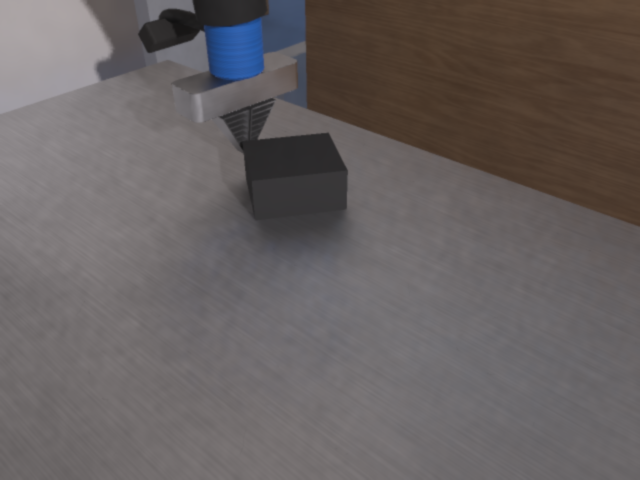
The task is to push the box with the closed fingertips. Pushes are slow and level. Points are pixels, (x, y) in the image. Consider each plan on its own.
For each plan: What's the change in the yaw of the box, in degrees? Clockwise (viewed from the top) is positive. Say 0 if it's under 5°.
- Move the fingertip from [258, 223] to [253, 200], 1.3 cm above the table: 26
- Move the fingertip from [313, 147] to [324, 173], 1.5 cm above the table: 36
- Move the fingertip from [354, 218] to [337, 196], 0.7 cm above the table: -18
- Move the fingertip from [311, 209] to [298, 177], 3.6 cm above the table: 0
